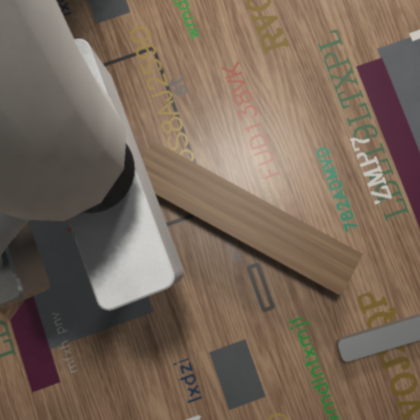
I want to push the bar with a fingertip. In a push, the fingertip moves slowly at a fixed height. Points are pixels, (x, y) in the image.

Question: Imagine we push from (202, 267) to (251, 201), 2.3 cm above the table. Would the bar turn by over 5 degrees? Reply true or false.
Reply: true
